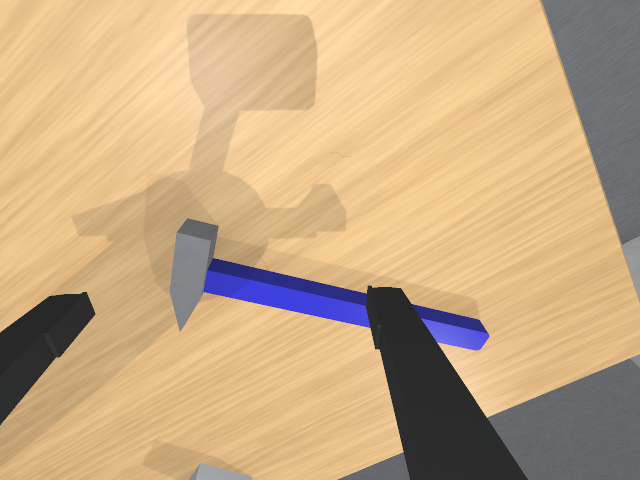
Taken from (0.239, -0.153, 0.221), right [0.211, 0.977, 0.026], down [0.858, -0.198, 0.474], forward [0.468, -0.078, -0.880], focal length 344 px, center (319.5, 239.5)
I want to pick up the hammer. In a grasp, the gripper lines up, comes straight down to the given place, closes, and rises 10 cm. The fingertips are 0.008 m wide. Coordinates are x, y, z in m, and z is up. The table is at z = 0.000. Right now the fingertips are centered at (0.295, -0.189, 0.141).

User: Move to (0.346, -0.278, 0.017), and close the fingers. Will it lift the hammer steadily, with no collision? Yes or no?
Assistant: Yes
